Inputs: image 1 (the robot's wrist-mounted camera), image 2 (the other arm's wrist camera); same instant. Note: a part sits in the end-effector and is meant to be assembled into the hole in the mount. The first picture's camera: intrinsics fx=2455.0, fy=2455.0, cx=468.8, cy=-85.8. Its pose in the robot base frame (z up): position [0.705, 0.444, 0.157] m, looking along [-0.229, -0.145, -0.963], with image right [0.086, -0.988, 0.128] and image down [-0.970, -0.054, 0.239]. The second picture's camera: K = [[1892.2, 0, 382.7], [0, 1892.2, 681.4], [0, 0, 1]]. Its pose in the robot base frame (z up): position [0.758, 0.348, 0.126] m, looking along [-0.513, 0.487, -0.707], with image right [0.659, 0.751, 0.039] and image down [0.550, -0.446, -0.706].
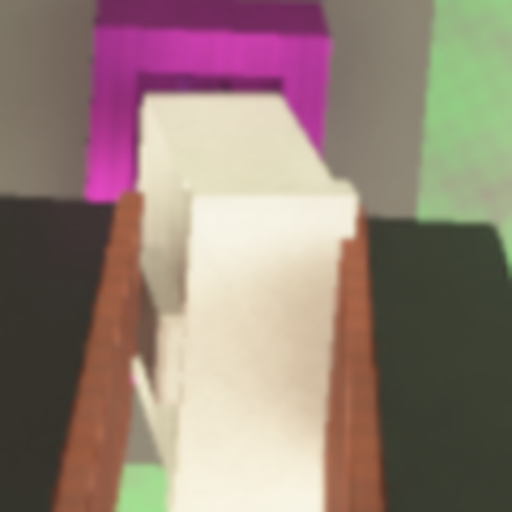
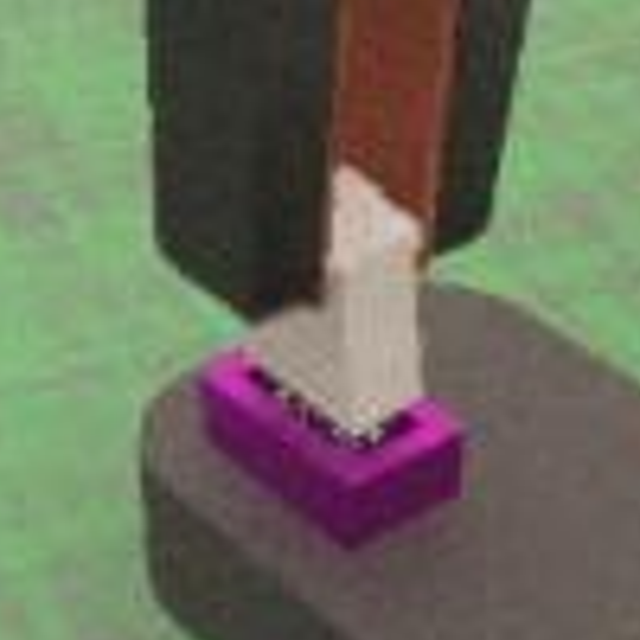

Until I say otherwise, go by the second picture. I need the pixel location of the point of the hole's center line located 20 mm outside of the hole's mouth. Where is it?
(335, 200)
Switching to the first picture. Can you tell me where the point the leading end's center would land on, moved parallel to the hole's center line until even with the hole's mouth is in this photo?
(202, 210)
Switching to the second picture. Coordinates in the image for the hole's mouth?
(330, 399)
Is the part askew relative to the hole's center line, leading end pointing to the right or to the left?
Right
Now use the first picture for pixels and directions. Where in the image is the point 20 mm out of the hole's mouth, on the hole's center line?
(211, 354)
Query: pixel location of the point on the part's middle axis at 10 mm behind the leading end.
(234, 294)
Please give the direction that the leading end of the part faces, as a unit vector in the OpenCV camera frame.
[-0.26, -0.24, 0.94]
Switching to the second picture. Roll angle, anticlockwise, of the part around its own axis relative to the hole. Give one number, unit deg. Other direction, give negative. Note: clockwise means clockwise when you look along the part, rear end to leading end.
0.0
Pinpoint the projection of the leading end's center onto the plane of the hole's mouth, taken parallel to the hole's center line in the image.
(330, 399)
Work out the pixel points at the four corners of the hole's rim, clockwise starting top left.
(237, 373), (307, 341), (425, 425), (354, 462)
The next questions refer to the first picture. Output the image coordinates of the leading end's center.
(203, 226)
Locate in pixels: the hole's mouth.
(202, 210)
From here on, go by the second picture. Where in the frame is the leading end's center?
(330, 376)
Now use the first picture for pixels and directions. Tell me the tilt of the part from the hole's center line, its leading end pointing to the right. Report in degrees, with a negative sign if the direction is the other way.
-7.8
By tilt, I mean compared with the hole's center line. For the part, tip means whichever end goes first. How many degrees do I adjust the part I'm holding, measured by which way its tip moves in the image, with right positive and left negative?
7.8°
